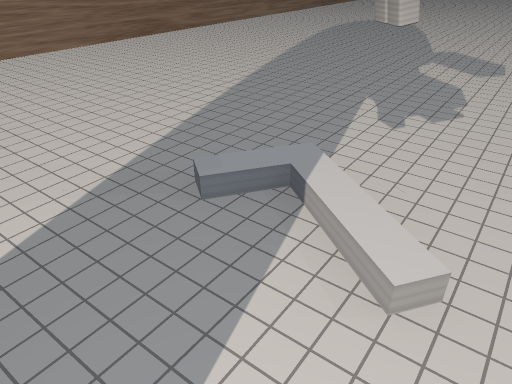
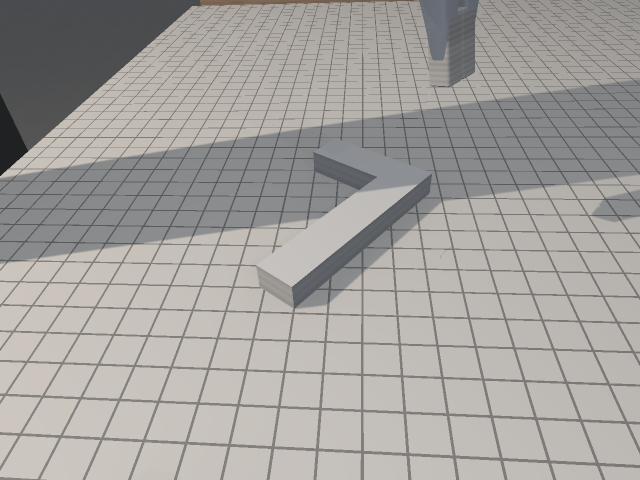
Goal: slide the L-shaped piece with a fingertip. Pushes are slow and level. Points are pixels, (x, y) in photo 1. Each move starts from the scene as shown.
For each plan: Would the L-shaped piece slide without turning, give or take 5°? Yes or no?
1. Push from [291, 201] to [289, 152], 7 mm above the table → No
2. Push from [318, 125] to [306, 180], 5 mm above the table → Yes
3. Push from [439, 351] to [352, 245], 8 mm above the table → Yes
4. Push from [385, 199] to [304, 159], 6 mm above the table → No
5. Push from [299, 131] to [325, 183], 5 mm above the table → No
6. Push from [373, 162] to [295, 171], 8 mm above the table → No
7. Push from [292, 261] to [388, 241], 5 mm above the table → No
